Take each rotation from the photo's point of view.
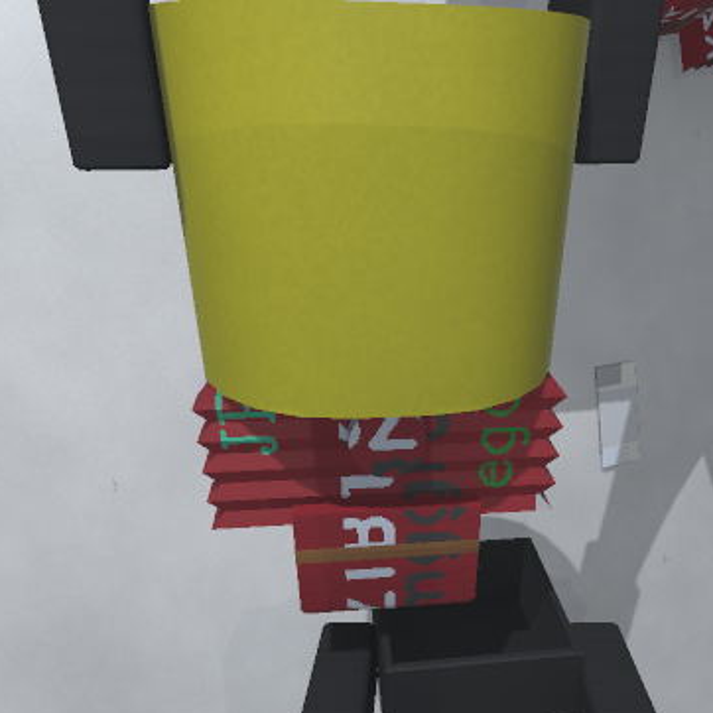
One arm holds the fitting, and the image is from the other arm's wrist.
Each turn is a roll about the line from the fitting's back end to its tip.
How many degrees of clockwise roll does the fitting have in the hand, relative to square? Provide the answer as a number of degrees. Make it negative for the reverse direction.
9
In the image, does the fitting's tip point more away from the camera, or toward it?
Away
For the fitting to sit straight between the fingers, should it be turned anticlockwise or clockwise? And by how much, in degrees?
Anticlockwise, 9°
